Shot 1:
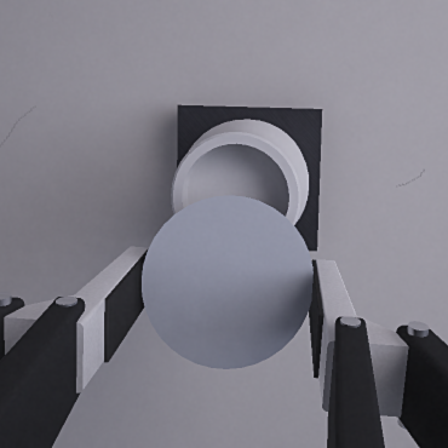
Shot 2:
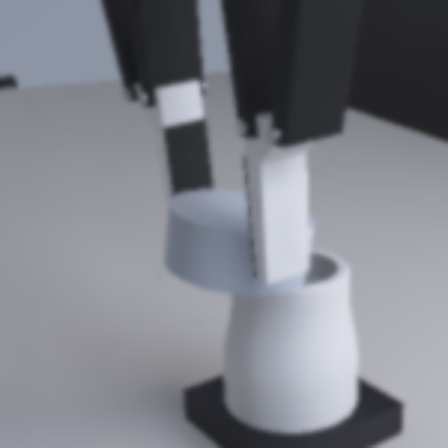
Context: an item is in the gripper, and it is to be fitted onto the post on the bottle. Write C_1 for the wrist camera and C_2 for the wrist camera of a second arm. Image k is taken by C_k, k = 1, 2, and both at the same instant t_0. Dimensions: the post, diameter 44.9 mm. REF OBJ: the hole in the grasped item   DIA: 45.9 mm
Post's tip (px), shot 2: [289, 267]
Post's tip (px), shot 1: [235, 197]
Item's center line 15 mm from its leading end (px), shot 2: [240, 227]
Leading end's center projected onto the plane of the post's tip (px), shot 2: [235, 282]
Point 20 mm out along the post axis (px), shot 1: [228, 207]

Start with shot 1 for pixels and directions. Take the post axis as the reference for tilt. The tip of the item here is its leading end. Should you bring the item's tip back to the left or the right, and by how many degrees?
The right, 4.7°

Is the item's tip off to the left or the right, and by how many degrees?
The left, 4.7°
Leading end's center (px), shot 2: [234, 267]
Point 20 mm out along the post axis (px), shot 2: [289, 216]
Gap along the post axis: 5.7 mm
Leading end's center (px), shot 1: [230, 271]
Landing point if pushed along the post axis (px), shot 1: [232, 266]
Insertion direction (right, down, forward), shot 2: [0.02, 0.90, 0.44]

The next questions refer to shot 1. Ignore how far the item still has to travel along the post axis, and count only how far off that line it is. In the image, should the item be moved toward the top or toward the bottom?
Top

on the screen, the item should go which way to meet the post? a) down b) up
b
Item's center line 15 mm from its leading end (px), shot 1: [229, 278]

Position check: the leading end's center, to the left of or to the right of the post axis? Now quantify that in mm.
Left, 1.3 mm

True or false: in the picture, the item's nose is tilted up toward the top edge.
False

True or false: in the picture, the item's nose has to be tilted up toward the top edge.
True
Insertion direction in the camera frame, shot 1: [0.02, -0.09, 1.00]
